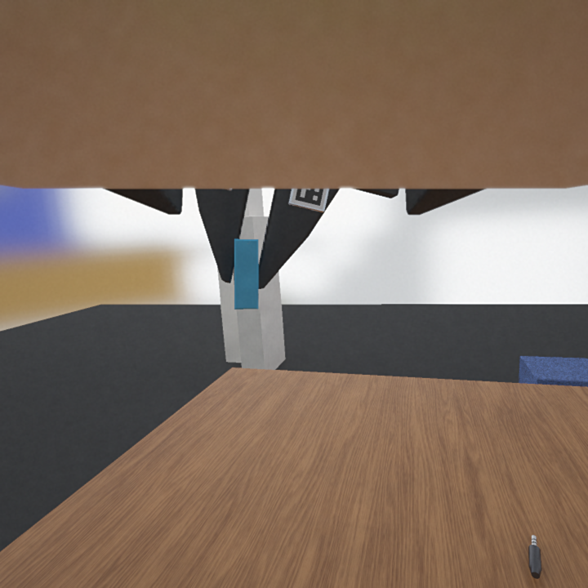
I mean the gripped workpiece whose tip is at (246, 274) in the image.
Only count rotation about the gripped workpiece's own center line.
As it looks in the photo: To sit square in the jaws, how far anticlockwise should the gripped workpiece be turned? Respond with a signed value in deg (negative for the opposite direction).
-11
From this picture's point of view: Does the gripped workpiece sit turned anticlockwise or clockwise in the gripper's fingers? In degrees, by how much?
Anticlockwise, 11°
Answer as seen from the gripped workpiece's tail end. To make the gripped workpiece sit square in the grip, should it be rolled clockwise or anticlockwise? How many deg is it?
Anticlockwise, 11°
